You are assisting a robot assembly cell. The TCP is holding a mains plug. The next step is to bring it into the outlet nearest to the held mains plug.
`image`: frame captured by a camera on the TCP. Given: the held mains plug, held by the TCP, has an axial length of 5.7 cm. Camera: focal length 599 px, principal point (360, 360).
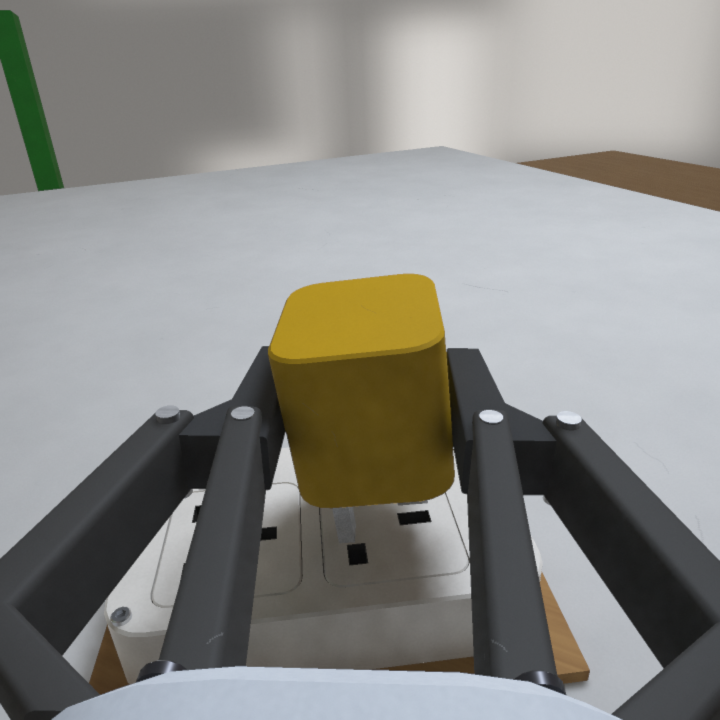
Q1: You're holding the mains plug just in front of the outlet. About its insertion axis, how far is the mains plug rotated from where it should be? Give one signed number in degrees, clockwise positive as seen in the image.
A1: +8°
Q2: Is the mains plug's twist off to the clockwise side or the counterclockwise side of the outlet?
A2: clockwise
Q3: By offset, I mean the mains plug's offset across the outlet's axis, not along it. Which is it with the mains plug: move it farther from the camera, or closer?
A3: Move it farther from the camera, 1.0 mm.
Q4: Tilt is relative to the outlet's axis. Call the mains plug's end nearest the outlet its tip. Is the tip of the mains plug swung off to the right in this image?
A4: Yes.
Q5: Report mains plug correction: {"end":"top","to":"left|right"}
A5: {"end":"top","to":"right"}
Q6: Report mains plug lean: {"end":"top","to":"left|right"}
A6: {"end":"top","to":"left"}
